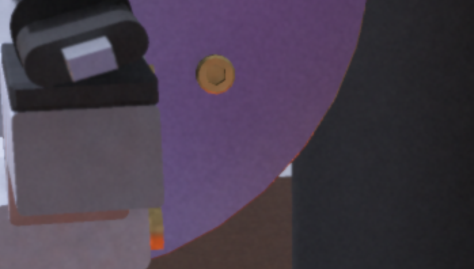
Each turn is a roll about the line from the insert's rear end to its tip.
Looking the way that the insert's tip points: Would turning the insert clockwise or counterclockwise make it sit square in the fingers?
Counterclockwise
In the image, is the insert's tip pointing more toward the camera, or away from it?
Toward
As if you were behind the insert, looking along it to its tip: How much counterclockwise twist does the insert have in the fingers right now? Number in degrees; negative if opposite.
-14
